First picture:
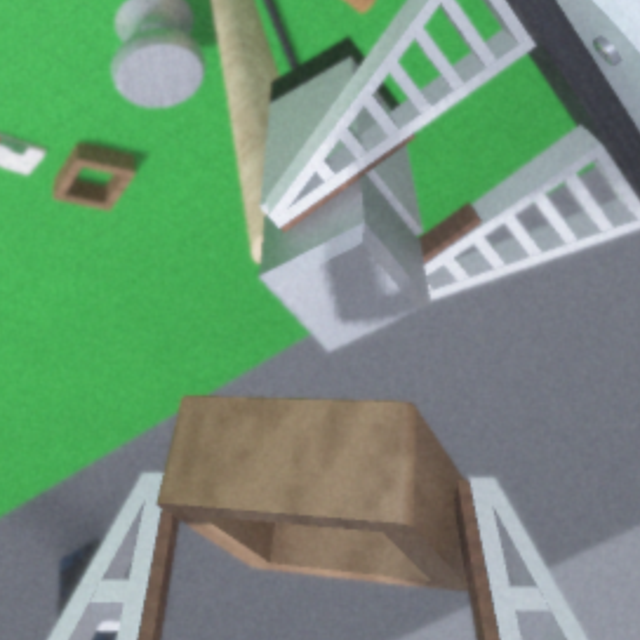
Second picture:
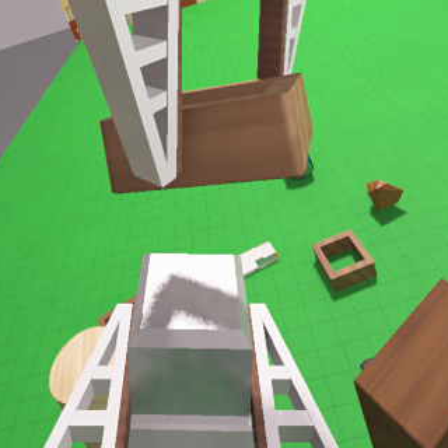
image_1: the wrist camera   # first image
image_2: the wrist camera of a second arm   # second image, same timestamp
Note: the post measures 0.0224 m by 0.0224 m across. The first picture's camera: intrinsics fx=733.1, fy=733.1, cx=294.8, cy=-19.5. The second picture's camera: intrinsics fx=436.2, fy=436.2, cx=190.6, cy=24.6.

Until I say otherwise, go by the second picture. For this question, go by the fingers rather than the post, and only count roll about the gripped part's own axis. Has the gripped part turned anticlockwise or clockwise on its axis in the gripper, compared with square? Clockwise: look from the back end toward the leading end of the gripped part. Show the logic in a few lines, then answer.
Across its leading end, its midline runs from (147, 166) to (310, 147)
Square in the fingers, that would run from (161, 158) to (303, 156)
So it's rolled about 19° anticlockwise
Final answer: Anticlockwise

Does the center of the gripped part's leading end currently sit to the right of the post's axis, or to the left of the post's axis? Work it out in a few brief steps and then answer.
Leading end at (224, 157), post at (191, 288)
Gap along the axis ≈ 29.3 mm
Pushed straight on, it lands at (221, 288)
Its miss has a component of 29.8 px to the right
Scale that way ≈ 4.93 px/mm
Offset = 29.8 / 4.93 = 6.0 mm
Final answer: Right

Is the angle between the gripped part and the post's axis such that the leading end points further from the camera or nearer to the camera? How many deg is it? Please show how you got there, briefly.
If it were straight, the gripped part would be seen about 60° from end-on
It's seen about 76° from end-on
Its back end leans 76 - 60 = 16° further from the camera, so its leading end points nearer to the camera
Final answer: Nearer, 16°

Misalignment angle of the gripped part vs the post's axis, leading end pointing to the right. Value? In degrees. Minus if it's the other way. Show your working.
Leading end at (224, 157)
10 mm back along its center line: (214, 104)
If it were straight, that would be at (225, 108)
The difference has a component of 10.9 px to the left
At about 5.39 px/mm, that's 10.9 / 5.39 = 2.0 mm
Its back end leans asin(2.0 / 10) = 12° that way, so its leading end points to the right
Final answer: +12

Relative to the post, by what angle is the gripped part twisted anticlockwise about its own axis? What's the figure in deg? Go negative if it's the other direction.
-16
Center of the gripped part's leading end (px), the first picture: (329, 441)
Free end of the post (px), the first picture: (346, 299)
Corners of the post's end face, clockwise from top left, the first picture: (273, 288), (361, 243), (417, 309), (331, 350)
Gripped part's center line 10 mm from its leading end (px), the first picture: (321, 529)
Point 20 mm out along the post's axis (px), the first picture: (351, 403)
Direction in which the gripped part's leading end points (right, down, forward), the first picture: [0.15, -0.67, 0.73]
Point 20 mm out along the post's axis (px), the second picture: (191, 201)
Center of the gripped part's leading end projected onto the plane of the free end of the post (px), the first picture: (326, 277)
